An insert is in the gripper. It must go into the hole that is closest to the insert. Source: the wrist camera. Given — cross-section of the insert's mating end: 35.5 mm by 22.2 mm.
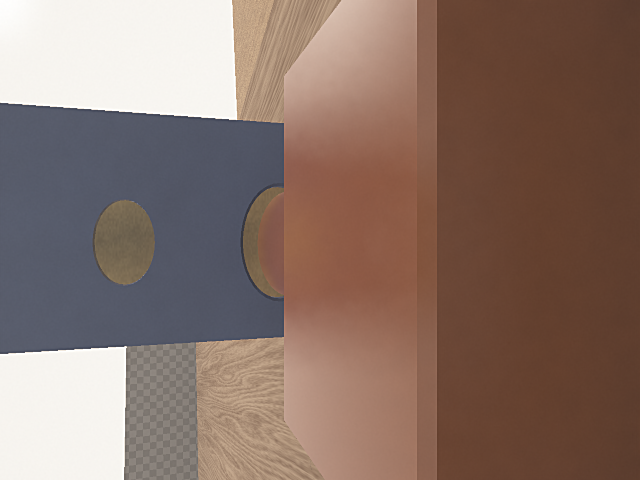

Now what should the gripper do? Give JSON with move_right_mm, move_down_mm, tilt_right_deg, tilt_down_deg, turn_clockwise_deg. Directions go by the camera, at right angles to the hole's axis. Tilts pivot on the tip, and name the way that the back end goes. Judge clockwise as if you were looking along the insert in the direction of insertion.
{"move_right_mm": -0.9, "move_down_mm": -0.4, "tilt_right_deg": 0, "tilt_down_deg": 0, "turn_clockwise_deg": 0}
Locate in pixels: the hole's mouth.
(281, 242)
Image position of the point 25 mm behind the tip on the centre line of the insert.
(310, 244)
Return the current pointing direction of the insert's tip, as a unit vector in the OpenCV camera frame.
[-0.30, 0.00, 0.95]
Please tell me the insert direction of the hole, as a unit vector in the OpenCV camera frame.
[-0.30, 0.00, 0.95]
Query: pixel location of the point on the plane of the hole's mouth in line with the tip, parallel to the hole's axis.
(283, 243)
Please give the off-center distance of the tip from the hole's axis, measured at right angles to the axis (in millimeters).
1.0
